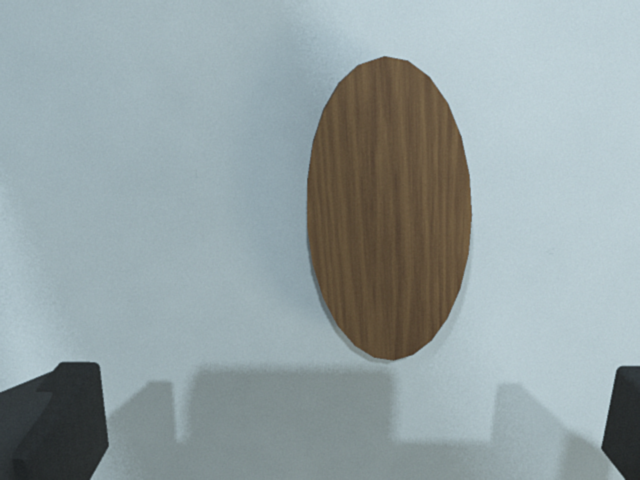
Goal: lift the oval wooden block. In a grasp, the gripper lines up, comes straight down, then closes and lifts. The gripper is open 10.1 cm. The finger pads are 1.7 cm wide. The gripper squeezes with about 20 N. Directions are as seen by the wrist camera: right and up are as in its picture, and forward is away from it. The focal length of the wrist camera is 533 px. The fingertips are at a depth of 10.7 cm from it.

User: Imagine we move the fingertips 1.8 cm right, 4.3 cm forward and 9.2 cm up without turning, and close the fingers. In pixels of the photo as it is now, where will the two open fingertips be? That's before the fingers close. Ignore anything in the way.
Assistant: (231, 28) and (589, 34)

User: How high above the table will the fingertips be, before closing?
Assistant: 0.8 cm

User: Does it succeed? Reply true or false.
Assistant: false

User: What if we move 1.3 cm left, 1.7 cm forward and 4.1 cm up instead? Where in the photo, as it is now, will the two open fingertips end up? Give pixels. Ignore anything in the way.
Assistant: (77, 203) and (510, 209)
